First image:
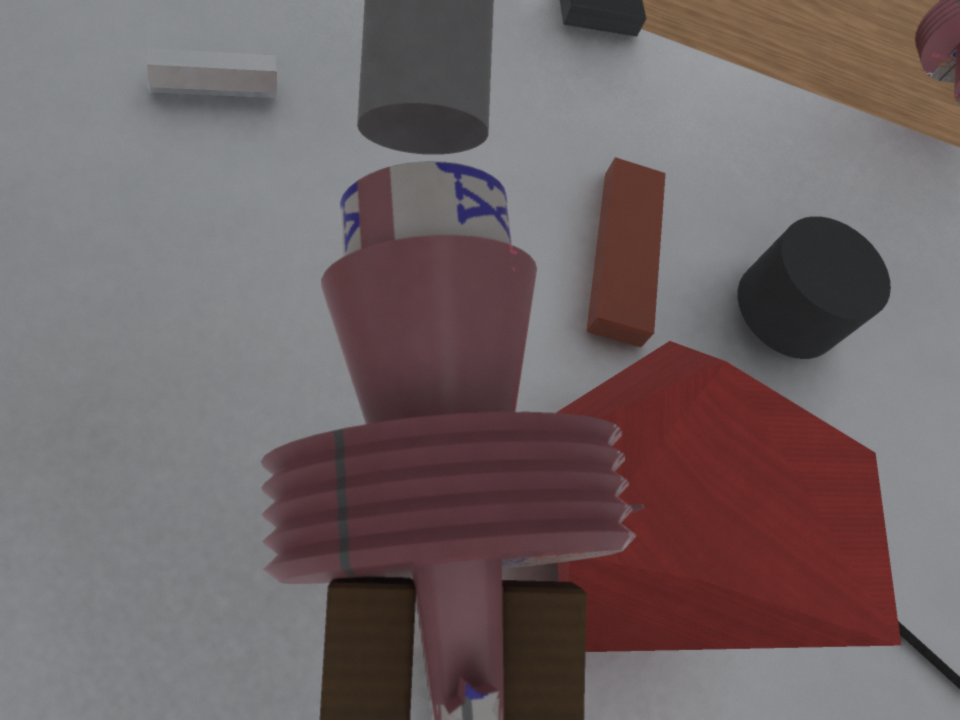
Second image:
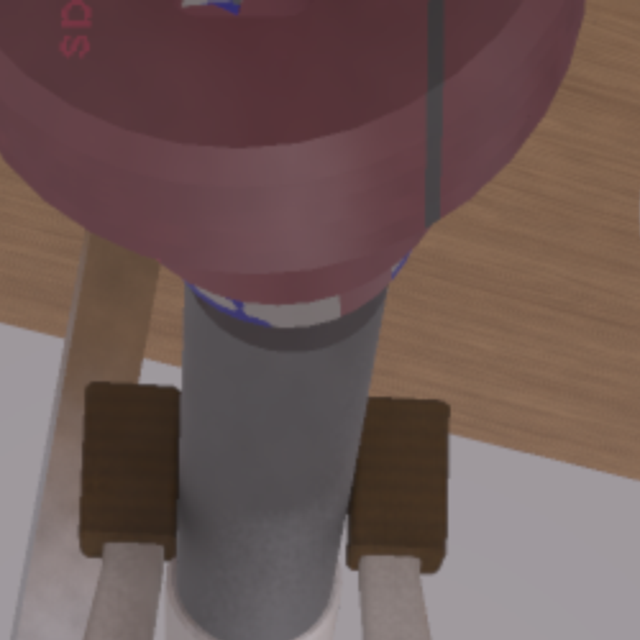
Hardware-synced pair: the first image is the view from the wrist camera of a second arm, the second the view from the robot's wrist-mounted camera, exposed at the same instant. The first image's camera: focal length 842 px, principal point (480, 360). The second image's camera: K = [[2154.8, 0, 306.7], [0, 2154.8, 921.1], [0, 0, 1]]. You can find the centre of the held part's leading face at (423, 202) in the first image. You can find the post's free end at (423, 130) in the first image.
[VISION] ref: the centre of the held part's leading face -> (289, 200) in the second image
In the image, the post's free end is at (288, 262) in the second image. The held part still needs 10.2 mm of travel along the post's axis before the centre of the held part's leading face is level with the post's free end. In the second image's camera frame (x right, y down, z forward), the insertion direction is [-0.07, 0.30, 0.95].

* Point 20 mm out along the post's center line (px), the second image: (304, 108)
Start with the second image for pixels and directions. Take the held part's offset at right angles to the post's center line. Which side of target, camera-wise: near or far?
Near.
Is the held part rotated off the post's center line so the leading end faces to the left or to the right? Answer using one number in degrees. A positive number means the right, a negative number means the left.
6
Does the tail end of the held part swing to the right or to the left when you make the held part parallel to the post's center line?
Right
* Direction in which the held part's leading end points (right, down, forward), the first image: [-0.09, -0.96, 0.28]
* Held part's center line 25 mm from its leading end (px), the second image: (269, 32)
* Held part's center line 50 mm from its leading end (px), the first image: (455, 597)
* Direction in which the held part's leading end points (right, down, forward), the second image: [0.05, 0.13, 0.99]
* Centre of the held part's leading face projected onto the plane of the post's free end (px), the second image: (281, 274)
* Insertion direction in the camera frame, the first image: [0.04, -0.99, 0.12]
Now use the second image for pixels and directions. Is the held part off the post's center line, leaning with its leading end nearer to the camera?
No
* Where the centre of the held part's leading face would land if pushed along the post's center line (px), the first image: (427, 127)
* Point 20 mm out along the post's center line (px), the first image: (416, 277)
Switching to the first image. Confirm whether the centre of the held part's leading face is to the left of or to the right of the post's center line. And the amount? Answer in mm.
Right, 0.5 mm
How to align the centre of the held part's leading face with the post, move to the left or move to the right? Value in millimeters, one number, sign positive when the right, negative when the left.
-0.5
